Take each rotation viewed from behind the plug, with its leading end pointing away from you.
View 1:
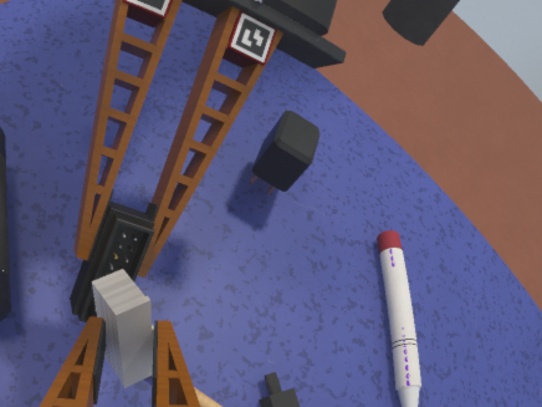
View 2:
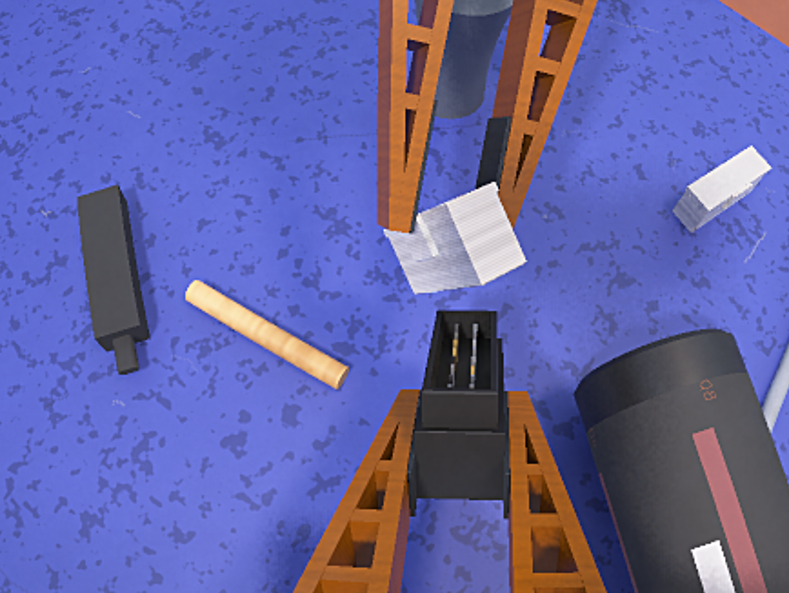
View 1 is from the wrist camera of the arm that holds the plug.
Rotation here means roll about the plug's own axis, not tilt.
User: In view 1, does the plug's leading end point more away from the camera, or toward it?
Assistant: Away
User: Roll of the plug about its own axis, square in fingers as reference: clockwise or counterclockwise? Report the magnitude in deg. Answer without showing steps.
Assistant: Counterclockwise, 4°
